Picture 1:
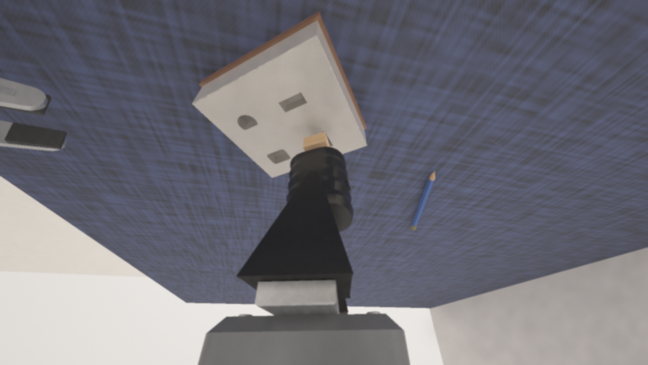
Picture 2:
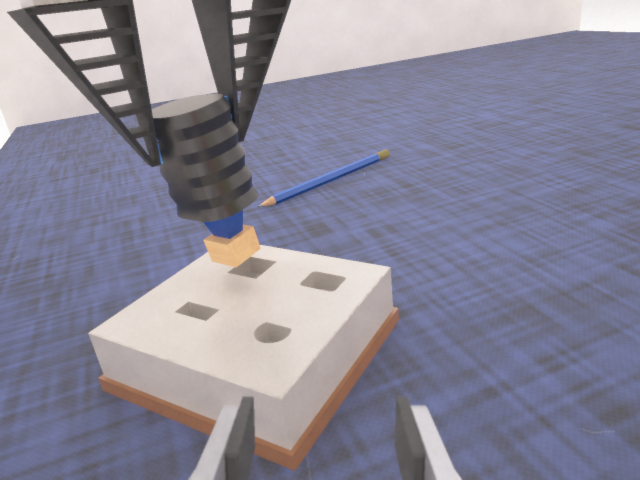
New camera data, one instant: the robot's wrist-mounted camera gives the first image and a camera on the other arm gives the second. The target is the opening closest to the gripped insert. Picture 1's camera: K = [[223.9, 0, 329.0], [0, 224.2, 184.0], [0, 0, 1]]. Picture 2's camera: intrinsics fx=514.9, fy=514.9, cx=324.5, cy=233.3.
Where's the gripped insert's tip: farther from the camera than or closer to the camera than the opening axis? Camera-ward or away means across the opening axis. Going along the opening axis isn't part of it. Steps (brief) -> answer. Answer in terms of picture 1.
Picture 1: tip at (317, 143), opening at (319, 141)
Picture 2: tip at (236, 255), opening at (252, 267)
Let g be the gap along the axis, d the offset away from picture 1's camera, and s the offset to the right in picture 1
s ≈ -1.0 mm
In picture 1 it looks 1.0 mm out along the axis: 0.67 g + 0.74 d = 1.0
In picture 2 it looks -5.8 mm across the axis (right is positive): 0.94 d - 0.34 s = -5.8
Solving: g = 8.7 mm, d = -6.5 mm
Answer: Closer

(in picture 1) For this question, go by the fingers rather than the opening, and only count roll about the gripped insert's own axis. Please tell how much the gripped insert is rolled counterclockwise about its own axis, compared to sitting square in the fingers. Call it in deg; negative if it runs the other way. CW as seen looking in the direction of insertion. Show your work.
Across its tip, its midline runs from (308, 146) to (327, 140)
Square in the fingers, that would run from (307, 144) to (328, 142)
So it's rolled about 14° counterclockwise
Answer: 14

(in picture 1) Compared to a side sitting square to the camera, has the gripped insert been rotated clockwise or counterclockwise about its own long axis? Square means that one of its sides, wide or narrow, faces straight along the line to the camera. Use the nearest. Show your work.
Across its tip, its midline runs from (308, 146) to (327, 140)
Square to the camera, that would run from (307, 143) to (328, 143)
So it's rolled about 18° counterclockwise
Answer: Counterclockwise

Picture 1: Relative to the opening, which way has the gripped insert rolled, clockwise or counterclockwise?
Clockwise

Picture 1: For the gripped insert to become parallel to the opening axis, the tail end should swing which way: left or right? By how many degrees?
2 degrees left

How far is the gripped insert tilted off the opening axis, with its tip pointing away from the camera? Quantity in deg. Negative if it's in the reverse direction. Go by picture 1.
7

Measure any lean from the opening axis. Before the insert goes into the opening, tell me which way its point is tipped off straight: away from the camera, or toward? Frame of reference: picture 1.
Away
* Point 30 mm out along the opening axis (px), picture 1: (318, 171)
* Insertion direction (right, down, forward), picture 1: [-0.02, -0.80, 0.60]
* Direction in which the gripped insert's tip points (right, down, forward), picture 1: [-0.05, -0.72, 0.70]
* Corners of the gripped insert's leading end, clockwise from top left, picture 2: (213, 261), (237, 244), (259, 249), (235, 267)
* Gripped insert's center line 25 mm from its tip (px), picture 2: (218, 205)
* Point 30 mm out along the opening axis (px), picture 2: (240, 206)
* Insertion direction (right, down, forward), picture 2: [0.11, 0.90, 0.43]
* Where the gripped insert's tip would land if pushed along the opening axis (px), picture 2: (240, 272)
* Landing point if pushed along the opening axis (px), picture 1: (317, 135)

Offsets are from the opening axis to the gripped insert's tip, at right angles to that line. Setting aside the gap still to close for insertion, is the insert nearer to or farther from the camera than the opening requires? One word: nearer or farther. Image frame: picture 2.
nearer

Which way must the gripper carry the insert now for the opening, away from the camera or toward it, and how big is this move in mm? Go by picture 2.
Away from the camera, 3.1 mm.

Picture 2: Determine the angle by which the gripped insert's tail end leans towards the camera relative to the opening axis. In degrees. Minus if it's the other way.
1

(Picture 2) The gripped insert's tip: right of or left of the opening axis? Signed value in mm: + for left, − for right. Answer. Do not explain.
5.9

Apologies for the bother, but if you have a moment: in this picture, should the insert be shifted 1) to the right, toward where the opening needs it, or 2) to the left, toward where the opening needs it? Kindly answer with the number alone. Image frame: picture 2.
1
